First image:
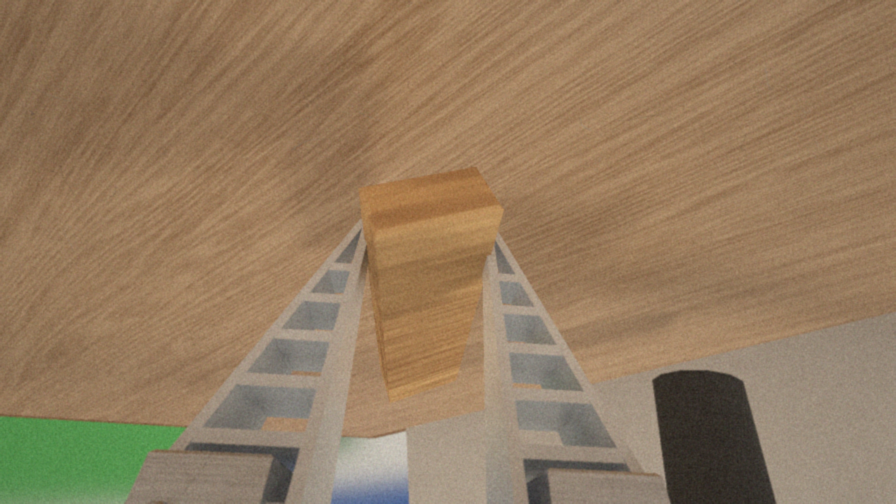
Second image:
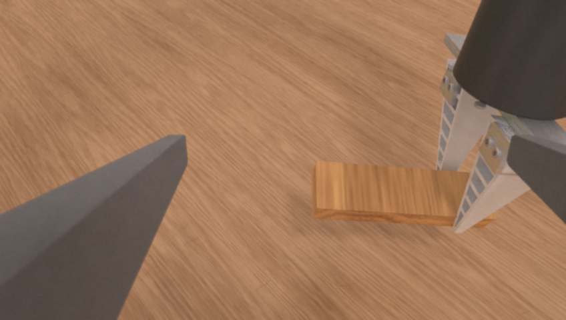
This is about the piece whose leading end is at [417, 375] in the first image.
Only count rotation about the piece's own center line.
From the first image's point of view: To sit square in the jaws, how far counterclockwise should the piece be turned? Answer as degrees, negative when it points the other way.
-22
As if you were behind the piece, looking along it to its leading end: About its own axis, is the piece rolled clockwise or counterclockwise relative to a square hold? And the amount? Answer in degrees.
counterclockwise, 22°
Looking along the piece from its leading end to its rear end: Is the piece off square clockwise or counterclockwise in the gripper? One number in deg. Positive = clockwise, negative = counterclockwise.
22
